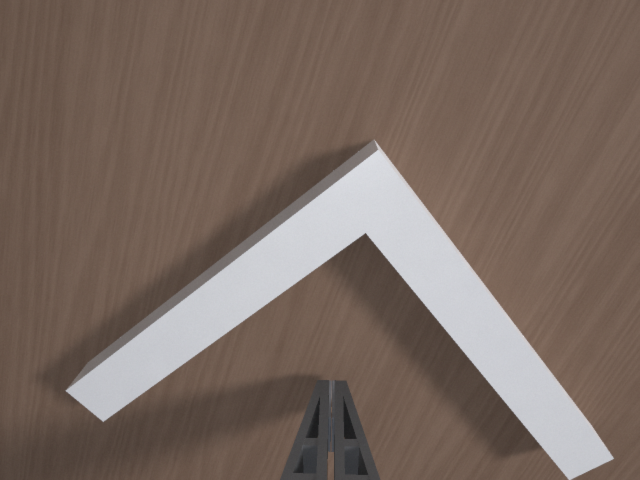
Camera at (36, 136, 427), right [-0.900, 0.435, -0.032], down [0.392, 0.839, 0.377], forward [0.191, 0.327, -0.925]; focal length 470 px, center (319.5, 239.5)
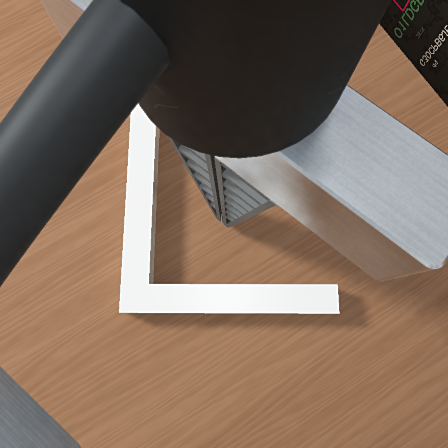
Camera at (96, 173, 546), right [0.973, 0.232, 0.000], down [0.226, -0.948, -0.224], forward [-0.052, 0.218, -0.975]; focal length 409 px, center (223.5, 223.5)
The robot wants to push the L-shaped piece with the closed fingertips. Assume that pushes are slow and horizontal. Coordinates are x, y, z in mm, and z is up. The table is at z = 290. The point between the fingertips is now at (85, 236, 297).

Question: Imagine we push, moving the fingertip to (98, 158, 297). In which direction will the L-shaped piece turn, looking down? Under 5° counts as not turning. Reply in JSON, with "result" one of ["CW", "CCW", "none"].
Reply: {"result": "CW"}

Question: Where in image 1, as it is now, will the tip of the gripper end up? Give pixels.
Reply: (181, 219)
